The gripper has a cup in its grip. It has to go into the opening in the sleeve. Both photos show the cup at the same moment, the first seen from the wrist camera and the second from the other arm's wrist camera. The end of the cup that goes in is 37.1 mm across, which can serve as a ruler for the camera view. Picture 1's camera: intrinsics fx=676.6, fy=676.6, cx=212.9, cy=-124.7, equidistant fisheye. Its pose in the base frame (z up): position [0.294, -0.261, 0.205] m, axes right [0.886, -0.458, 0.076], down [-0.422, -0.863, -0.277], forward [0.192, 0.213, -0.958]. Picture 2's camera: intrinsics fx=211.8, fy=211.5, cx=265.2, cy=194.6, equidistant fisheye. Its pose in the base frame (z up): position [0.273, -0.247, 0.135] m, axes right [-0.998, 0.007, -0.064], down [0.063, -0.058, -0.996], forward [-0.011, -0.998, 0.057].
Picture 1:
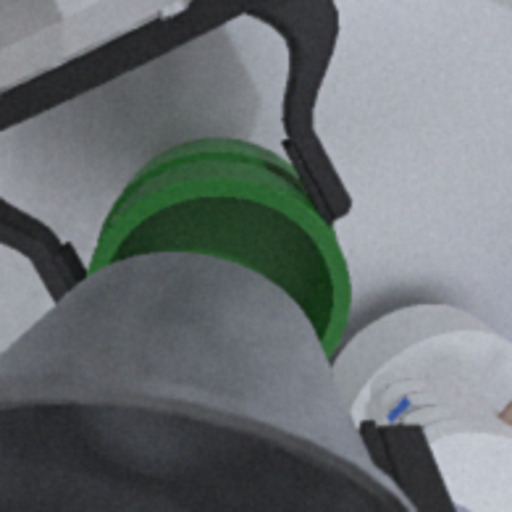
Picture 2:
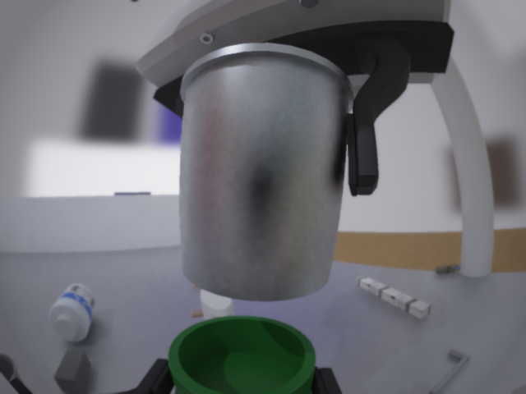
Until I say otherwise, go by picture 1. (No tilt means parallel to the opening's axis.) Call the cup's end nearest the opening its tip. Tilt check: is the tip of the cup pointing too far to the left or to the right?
right
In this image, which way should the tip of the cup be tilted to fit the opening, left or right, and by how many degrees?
Left, 3 degrees
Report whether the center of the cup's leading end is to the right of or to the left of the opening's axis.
Left
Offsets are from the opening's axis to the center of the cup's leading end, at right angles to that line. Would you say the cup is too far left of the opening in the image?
Yes
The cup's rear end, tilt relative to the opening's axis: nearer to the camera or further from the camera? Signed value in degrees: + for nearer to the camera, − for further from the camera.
-1
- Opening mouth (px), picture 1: (218, 302)
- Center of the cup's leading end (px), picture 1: (180, 377)
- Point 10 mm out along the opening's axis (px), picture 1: (218, 324)
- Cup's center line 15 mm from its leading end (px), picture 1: (167, 434)
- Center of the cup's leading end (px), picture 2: (256, 268)
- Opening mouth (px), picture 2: (241, 349)
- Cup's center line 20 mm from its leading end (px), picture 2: (260, 190)
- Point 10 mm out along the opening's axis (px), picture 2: (240, 324)
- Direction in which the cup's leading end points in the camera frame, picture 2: [-0.06, 1.00, -0.03]
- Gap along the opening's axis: 29 mm
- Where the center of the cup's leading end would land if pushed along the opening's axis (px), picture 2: (255, 353)
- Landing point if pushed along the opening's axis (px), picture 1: (188, 304)
